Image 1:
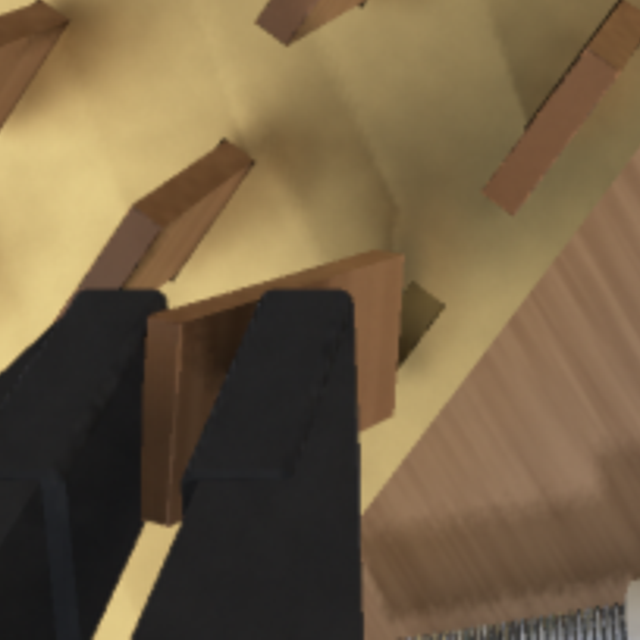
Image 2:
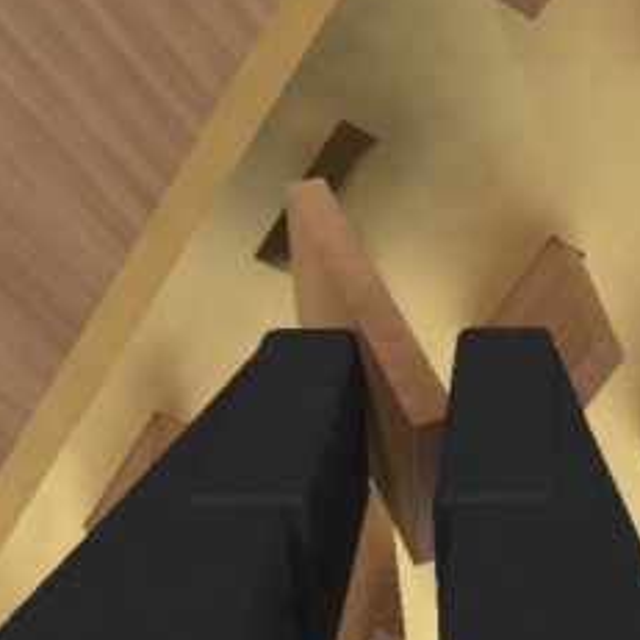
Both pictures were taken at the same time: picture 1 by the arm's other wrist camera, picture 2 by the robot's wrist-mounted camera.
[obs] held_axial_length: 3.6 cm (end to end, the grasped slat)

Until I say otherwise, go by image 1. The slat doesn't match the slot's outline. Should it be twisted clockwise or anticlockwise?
clockwise
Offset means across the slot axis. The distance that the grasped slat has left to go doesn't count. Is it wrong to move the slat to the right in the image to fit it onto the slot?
Yes
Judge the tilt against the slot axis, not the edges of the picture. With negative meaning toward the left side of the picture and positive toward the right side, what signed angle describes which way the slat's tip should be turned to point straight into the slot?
-15.1°
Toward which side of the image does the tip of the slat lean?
Right
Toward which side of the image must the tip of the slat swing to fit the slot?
Left
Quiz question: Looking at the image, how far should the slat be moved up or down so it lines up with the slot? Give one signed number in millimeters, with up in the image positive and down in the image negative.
-4 mm
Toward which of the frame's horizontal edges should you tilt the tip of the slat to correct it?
Toward the top edge
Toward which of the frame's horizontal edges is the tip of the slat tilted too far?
Toward the bottom edge
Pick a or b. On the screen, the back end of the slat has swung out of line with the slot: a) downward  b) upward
b
